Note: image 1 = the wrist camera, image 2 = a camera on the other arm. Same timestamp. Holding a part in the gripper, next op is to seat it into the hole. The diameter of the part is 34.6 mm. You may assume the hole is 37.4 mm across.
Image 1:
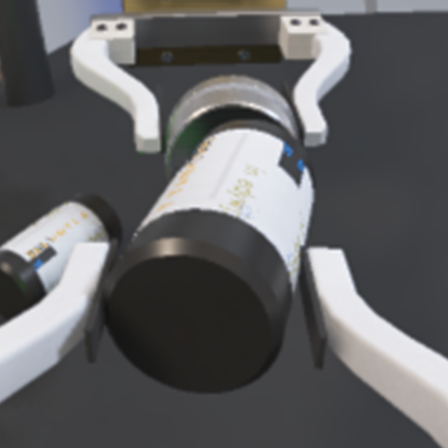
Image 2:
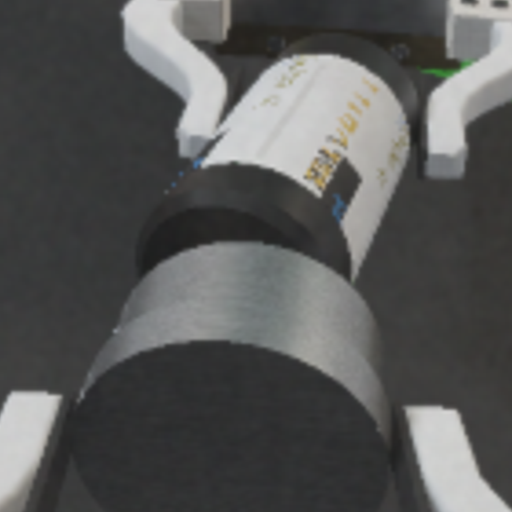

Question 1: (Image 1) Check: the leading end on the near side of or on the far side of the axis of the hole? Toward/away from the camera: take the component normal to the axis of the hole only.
near side

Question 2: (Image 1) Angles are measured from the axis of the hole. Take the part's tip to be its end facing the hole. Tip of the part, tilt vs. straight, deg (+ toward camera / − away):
-2°

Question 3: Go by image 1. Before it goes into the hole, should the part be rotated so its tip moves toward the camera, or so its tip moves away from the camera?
It should be rotated so its tip moves toward the camera.
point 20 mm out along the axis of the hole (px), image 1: (235, 196)
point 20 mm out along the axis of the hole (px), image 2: (264, 275)
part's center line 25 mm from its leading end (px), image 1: (235, 217)
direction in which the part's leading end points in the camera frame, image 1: [0.26, -0.43, 0.87]
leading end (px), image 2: (229, 289)
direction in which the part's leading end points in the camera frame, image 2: [-0.36, 0.62, -0.70]

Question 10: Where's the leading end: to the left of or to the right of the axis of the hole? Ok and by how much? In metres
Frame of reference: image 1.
0.005 m right

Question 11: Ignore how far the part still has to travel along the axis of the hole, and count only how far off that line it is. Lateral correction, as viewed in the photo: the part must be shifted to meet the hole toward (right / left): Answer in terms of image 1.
Left
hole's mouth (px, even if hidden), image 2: (250, 352)
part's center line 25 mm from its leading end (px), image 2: (277, 211)
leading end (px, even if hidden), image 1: (252, 177)
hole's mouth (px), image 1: (233, 167)
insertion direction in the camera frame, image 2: [-0.16, 0.65, -0.75]
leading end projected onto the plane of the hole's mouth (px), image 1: (250, 160)
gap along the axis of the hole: 0.012 m
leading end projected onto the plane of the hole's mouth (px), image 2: (218, 337)

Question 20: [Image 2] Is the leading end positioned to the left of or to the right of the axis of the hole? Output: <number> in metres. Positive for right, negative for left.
-0.005
